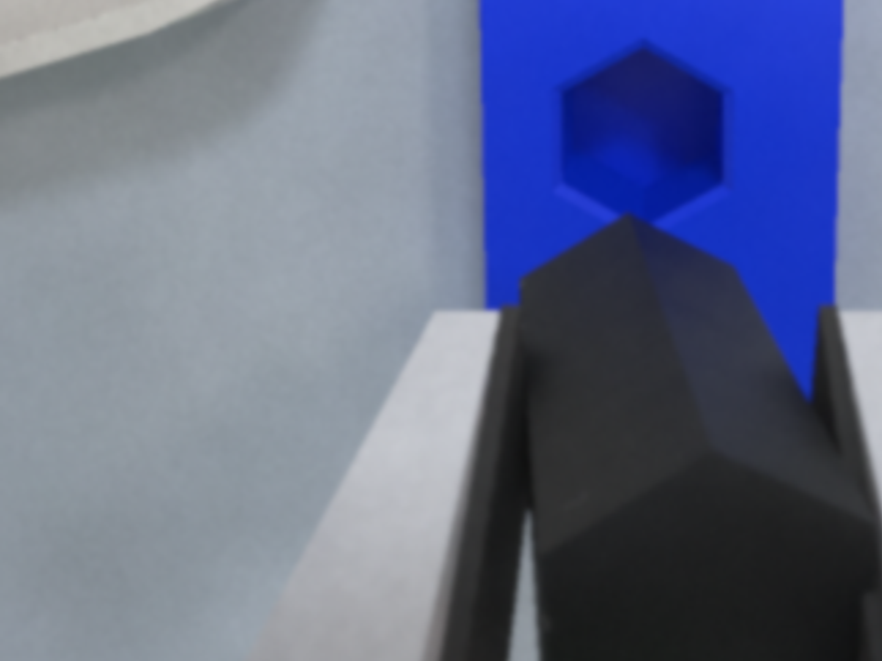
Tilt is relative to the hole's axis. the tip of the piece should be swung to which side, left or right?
right
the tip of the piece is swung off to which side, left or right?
left
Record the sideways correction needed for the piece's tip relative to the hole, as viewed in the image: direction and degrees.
Right, 9°
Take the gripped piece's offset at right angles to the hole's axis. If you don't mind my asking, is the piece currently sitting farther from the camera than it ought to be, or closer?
farther
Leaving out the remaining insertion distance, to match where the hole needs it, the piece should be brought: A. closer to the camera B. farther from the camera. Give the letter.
A
